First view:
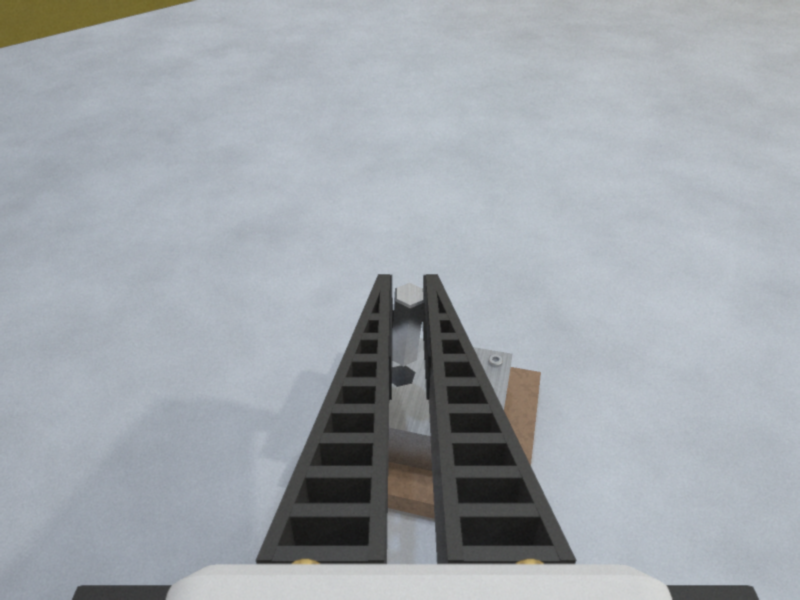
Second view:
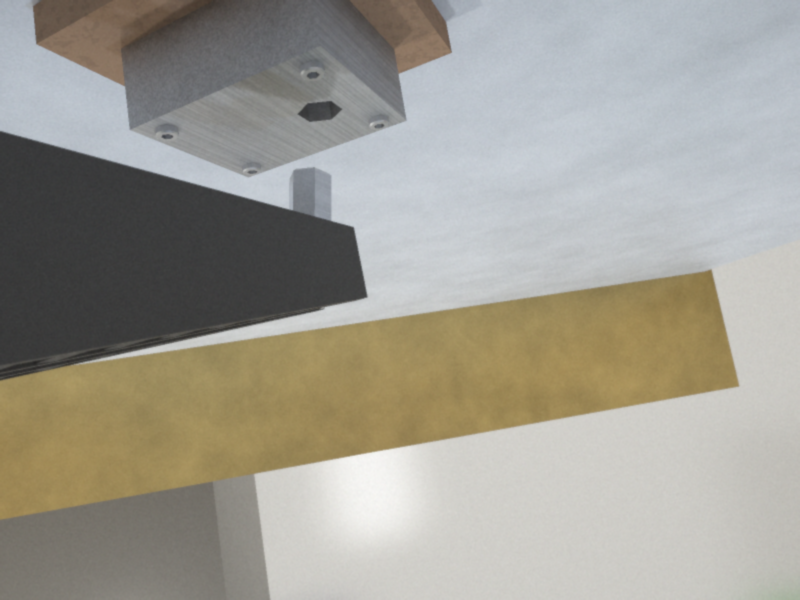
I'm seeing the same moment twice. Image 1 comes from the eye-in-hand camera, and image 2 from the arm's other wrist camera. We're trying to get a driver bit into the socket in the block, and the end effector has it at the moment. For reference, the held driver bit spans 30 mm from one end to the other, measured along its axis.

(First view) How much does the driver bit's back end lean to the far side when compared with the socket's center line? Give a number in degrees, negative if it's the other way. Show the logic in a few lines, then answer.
Tip at [403, 354]
30 mm back along its center line: [409, 293]
If it were straight, that would be at [401, 284]
The difference has a component of 9.1 px to the near side
At about 2.25 px/mm, that's 9.1 / 2.25 = 4.0 mm
Its back end leans asin(4.0 / 30) = 8° that way, so its tip points to the far side
Answer: -8

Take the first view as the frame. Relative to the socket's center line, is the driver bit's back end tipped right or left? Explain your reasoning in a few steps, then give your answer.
Tip at [403, 354]
30 mm back along its center line: [409, 293]
If it were straight, that would be at [401, 284]
The difference has a component of 7.9 px right
At about 3.47 px/mm, that's 7.9 / 3.47 = 2.3 mm
Its back end leans asin(2.3 / 30) = 4° that way, so its tip points left
Answer: right

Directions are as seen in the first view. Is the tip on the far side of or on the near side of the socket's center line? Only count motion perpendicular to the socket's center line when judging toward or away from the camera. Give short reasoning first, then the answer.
The first view: tip at [403, 354], socket at [401, 375]
The second view: tip at [310, 174], socket at [320, 111]
Let g be the gap along the axis, d the offset away from the first view's camera, and s the offset to the right in the first view
s ≈ 0.9 mm
In the first view it looks 6.7 mm out along the axis: 0.66 g + 0.75 d = 6.7
In the second view it looks 13.1 mm out along the axis: 0.89 g + 0.33 d + 0.31 s = 13.1
Solving: g = 16.5 mm, d = -5.6 mm
Answer: near side

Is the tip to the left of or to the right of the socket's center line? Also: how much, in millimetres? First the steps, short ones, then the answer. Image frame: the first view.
Tip at [403, 354], socket at [401, 375]
Gap along the axis ≈ 16.3 mm
Pushed straight in, it lands at [403, 387]
Its miss has a component of 2.7 px right
Scale that way ≈ 2.88 px/mm
Offset = 2.7 / 2.88 = 0.9 mm
Answer: right, 0.9 mm

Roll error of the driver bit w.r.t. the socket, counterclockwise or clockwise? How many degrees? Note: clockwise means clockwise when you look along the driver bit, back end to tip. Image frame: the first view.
counterclockwise, 15°

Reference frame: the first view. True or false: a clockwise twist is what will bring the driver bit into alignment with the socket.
True
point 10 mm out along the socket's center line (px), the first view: [400, 355]
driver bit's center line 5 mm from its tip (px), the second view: [310, 195]
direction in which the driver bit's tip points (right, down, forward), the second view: [-0.02, -0.98, 0.19]
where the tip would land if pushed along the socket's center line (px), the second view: [300, 107]

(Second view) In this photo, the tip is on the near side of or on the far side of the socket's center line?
near side

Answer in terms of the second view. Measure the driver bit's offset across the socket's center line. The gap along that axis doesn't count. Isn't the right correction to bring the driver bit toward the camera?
No

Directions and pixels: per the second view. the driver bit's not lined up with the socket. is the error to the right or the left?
to the left

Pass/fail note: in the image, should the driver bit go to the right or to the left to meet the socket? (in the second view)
To the right
